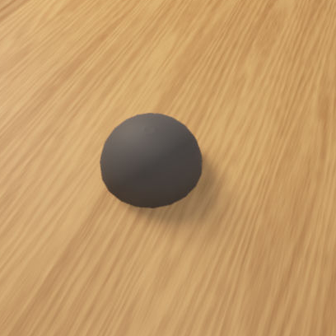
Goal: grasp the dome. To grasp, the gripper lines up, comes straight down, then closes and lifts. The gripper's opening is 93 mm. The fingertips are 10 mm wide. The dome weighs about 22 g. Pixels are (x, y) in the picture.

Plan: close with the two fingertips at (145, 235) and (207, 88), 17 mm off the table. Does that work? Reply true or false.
false
